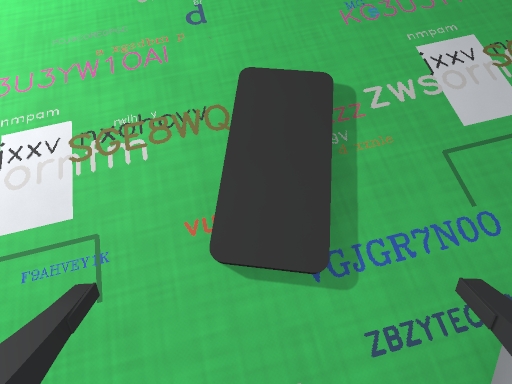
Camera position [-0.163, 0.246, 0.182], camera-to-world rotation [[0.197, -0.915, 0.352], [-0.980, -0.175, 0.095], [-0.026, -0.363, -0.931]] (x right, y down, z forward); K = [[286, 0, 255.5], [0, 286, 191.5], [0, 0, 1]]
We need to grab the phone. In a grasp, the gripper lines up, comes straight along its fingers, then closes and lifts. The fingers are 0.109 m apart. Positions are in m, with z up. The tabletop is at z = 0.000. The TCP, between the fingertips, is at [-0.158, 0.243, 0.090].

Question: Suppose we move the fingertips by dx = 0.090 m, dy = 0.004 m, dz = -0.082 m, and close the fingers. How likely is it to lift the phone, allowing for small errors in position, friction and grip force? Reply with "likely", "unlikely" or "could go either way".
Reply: could go either way

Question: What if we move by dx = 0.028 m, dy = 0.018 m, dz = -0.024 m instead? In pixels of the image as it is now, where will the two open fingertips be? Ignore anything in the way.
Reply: [115, 215] and [373, 211]

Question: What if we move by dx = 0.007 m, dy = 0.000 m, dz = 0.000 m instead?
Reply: [105, 266] and [454, 261]
